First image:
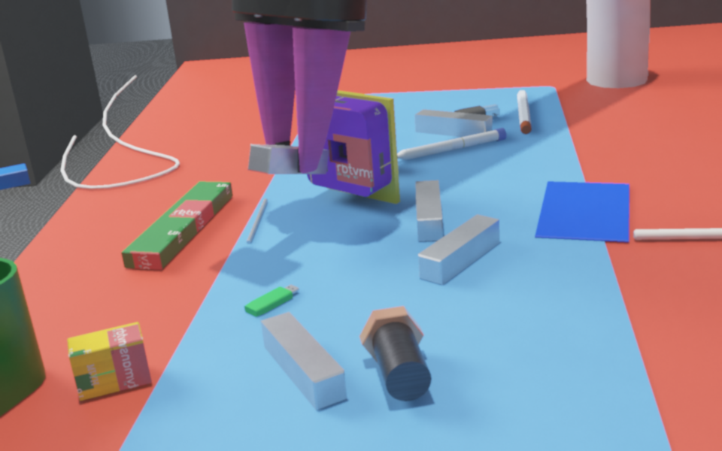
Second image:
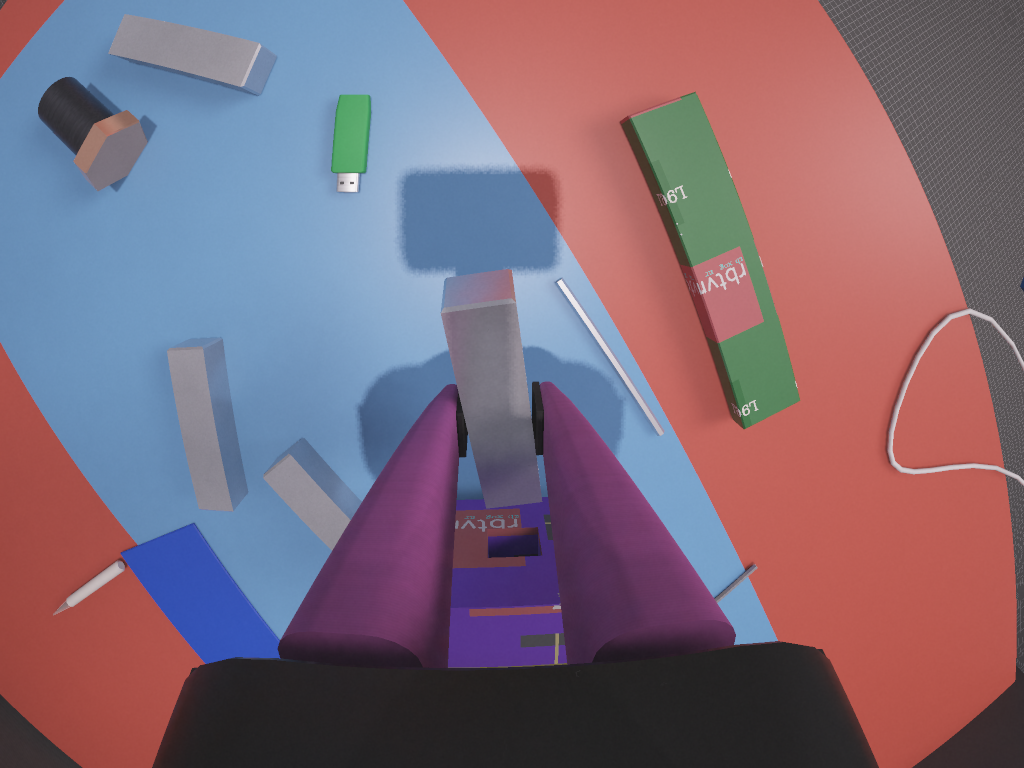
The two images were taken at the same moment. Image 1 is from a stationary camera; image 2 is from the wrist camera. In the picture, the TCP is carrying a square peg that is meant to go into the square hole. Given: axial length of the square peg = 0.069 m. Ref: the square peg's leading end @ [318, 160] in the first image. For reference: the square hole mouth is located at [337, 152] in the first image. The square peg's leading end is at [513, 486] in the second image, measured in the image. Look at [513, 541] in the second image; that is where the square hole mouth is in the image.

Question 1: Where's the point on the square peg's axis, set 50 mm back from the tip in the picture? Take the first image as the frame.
[276, 159]

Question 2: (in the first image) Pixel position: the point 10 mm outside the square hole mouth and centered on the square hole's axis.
[328, 156]

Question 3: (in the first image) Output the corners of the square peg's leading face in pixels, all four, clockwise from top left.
[310, 148], [328, 151], [325, 172], [308, 169]

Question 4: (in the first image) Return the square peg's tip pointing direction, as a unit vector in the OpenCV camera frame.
[0.50, -0.05, 0.86]

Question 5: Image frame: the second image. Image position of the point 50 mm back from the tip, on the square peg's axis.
[489, 353]

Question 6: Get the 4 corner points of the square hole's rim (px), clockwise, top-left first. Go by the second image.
[487, 529], [537, 527], [542, 555], [487, 557]

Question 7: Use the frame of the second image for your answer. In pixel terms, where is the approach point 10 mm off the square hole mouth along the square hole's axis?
[513, 516]

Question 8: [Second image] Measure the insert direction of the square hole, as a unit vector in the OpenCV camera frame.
[0.02, 0.96, 0.29]

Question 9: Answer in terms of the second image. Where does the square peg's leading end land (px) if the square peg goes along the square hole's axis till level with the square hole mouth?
[514, 544]

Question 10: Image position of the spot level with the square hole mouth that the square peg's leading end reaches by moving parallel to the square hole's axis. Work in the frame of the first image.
[337, 150]

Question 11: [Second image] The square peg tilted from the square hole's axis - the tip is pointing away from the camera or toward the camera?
Away

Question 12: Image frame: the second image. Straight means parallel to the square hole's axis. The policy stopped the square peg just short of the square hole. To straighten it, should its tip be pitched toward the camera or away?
Its tip should be pitched toward the camera.

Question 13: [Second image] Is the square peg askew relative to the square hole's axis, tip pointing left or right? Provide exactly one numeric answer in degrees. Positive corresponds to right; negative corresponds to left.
+6.0

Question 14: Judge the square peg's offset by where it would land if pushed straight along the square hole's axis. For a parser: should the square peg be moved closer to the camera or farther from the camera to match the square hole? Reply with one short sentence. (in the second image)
It should be moved farther from the camera.

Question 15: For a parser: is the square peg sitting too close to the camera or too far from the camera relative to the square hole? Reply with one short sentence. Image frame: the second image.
It is too close to the camera.
